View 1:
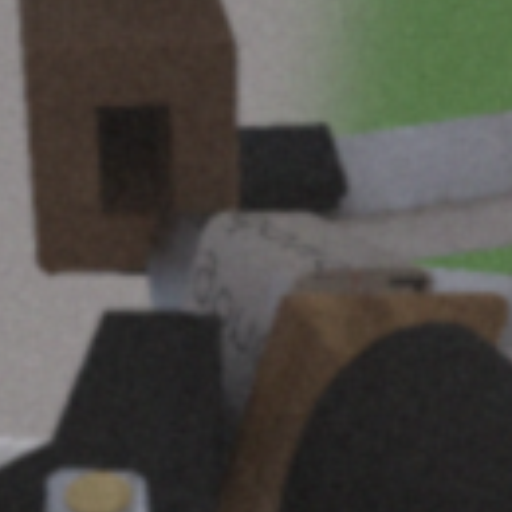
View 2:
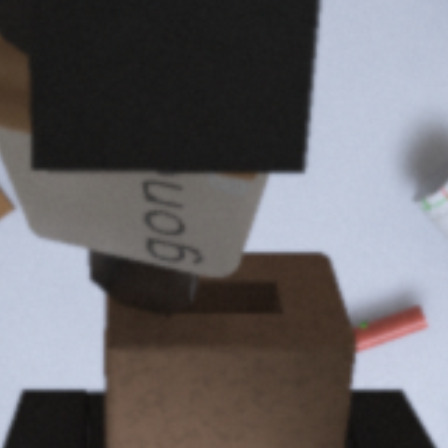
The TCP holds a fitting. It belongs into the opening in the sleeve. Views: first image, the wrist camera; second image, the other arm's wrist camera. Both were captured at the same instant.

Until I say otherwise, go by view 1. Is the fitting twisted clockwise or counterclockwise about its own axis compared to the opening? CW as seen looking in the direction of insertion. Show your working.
Across its tip, its midline runs from x=157, y=259 to x=171, y=211
Matched to the opening, that would run from x=164, y=258 to x=164, y=212
So it's rolled about 18° clockwise
=> Clockwise
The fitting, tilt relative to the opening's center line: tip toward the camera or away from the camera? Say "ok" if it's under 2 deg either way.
Toward
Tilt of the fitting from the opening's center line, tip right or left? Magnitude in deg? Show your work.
Tip at x=164, y=235
30 mm back along its center line: x=329, y=391
If it were straight, that would be at x=199, y=411
The difference has a component of 132.8 px right
At about 11.57 px/mm, that's 132.8 / 11.57 = 11.5 mm
Its rear end leans asin(11.5 / 30) = 23° that way, so its tip points left
=> 23 deg left
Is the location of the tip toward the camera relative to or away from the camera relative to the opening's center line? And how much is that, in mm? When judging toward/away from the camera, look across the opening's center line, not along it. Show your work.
View 1: tip at x=164, y=235, opening at x=135, y=161
View 2: tip at x=148, y=299, opening at x=224, y=295
Let g be the gap along the axis, d the offset away from view 1's camera, and s the offset to the right in view 1
s ≈ 1.5 mm
In view 1 it looks 7.8 mm out along the axis: 0.47 g + 0.88 d - 0.01 s = 7.8
In view 2 it looks -0.8 mm out along the axis: 0.87 g - 0.12 d - 0.48 s = -0.8
Solving: g = 1.1 mm, d = 8.3 mm
=> 8.3 mm away
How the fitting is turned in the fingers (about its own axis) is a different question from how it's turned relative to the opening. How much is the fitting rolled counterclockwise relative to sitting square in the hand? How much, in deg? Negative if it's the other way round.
-18
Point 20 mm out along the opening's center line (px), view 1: x=154, y=266
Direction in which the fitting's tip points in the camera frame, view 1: [-0.54, -0.47, 0.70]
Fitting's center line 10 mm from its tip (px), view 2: x=147, y=237
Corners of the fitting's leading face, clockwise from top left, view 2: x=128, y=283, x=177, y=294, x=169, y=316, x=119, y=305
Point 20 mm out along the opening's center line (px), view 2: x=234, y=114
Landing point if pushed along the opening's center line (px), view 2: x=148, y=307
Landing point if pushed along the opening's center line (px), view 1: x=163, y=230
